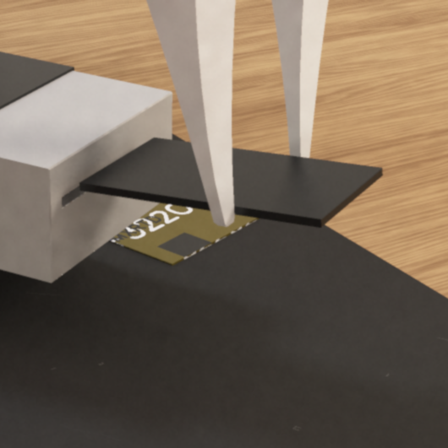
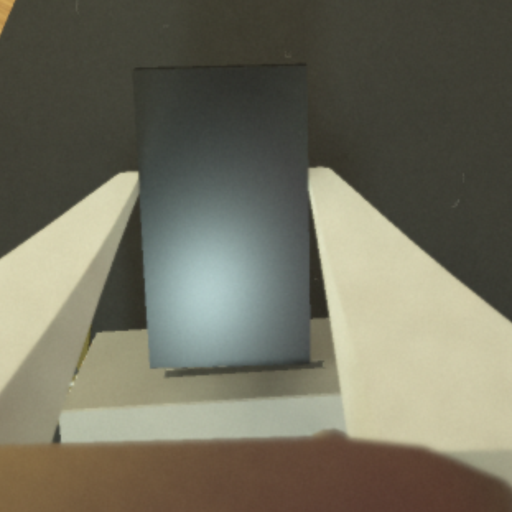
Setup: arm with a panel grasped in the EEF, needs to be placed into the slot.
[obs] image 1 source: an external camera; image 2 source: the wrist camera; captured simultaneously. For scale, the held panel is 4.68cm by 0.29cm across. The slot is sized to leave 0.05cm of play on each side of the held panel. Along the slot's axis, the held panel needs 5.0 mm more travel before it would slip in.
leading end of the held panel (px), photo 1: [117, 163]
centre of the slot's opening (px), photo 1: [100, 177]
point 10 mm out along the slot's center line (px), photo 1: [125, 183]
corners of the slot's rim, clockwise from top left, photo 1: [62, 197], [135, 149], [135, 159], [62, 207]
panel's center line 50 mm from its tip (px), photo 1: [245, 181]
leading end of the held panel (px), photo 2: [230, 363]
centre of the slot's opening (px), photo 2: [244, 368]
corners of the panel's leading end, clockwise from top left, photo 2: [151, 362], [309, 357], [310, 364], [149, 369]
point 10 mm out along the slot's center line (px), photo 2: [242, 336]
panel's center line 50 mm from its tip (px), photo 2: [224, 203]
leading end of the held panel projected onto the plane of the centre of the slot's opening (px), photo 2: [231, 379]
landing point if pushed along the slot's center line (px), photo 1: [105, 160]
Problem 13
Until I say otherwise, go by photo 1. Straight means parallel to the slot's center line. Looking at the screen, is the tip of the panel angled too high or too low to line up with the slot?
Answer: Too low
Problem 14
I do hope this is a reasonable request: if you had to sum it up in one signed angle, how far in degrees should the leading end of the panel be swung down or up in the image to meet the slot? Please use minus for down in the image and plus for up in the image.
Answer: +4°
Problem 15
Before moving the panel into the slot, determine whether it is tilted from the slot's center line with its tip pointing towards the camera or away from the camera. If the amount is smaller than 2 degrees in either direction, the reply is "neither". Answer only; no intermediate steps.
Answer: away
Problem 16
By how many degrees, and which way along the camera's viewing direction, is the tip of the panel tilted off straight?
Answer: 5° away from the camera
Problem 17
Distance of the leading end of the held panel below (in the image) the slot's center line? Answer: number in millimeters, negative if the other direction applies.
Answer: -6.3
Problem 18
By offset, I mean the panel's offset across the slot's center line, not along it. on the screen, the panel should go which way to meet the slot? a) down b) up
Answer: a
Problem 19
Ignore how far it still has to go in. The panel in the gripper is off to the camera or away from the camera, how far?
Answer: Away from the camera, 0.9 mm.
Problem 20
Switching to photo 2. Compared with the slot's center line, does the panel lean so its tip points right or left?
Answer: left
